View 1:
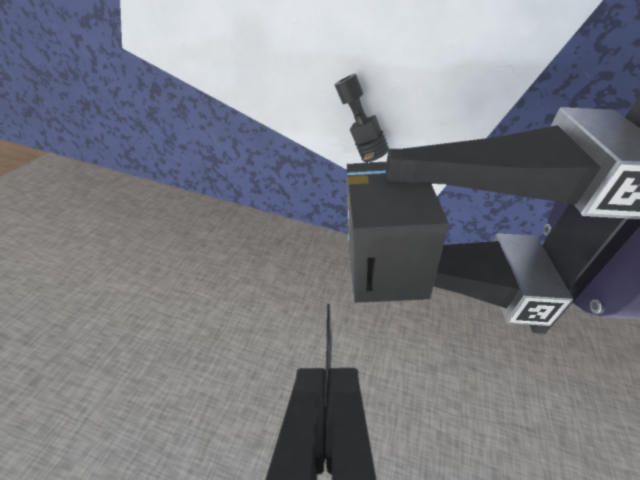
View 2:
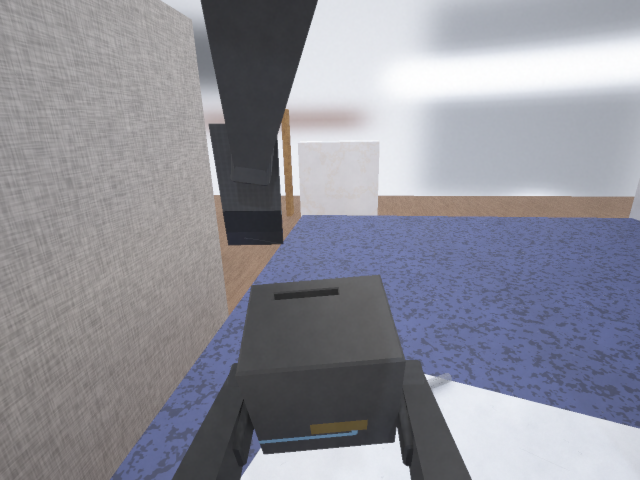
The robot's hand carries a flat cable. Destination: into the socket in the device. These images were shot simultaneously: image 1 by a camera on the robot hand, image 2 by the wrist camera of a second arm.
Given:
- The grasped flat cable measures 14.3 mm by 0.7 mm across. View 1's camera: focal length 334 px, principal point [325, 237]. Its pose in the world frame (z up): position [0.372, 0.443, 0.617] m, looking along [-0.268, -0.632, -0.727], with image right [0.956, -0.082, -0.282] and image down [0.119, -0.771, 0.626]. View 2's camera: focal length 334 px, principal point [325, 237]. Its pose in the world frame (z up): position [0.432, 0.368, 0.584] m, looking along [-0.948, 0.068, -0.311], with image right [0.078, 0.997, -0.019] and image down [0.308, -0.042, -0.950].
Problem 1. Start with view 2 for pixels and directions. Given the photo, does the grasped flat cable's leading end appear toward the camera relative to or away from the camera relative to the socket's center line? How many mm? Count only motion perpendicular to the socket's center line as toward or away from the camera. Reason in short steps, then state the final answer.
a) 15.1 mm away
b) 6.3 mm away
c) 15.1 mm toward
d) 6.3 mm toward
View 2: leading end at [256, 244], socket at [305, 293]
View 1: leading end at [329, 318], socket at [370, 275]
Let g be the gap along the axis, d the offset away from view 2's camera, and s the offset to the right in view 2
s ≈ -10.1 mm
In view 2 it looks 14.4 mm out along the axis: 0.72 g + 0.69 d + 0.06 s = 14.4
In view 1 it looks -14.7 mm across the axis (right is positive): -1.0 d - 0.04 s = -14.7
Solving: g = 6.4 mm, d = 15.1 mm
Answer: a

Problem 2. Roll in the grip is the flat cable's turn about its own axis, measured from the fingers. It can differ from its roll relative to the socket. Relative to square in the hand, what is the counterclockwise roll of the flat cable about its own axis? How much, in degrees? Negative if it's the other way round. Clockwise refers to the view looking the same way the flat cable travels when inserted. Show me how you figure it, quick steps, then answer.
Across its leading end, its midline runs from [228, 244] to [283, 243]
Square in the fingers, that would run from [228, 244] to [283, 243]
So it's rolled about 0°
Answer: 0

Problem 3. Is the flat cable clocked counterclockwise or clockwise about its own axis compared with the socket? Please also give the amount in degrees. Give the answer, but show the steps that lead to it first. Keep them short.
Across its leading end, its midline runs from [228, 244] to [283, 243]
Matched to the socket, that would run from [228, 244] to [283, 243]
So it's rolled about 0°
Answer: 0°

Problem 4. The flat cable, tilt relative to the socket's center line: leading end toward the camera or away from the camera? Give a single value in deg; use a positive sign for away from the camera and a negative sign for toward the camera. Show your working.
Leading end at [256, 244]
10 mm back along its center line: [252, 210]
If it were straight, that would be at [249, 211]
The difference has a component of 0.4 px away from the camera
At about 1.98 px/mm, that's 0.4 / 1.98 = 0.2 mm
Its tail end leans asin(0.2 / 10) = 1° that way, so its leading end points toward the camera
Answer: -1

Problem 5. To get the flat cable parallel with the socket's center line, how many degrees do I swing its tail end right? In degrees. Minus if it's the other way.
-5

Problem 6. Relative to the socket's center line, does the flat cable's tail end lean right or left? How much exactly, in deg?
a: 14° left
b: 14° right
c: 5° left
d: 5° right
d
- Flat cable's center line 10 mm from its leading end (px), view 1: [329, 346]
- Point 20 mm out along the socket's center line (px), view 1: [379, 334]
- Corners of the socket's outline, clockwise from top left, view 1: [367, 258], [375, 258], [373, 291], [366, 292]
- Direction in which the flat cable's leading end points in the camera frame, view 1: [0.03, -0.62, 0.78]
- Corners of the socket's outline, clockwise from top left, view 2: [273, 293], [337, 287], [338, 294], [272, 299]
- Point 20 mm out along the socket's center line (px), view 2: [297, 223]
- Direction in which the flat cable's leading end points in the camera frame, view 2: [-0.02, 0.84, 0.54]
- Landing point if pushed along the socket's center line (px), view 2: [260, 262]
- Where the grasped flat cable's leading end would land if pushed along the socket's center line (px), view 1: [329, 302]

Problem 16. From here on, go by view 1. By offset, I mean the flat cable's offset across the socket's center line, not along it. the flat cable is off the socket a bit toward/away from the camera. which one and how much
away, 11.9 mm

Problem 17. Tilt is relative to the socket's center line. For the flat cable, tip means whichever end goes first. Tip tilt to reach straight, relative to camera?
5° toward the camera.

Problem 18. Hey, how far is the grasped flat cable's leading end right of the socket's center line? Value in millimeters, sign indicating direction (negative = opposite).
-13.7
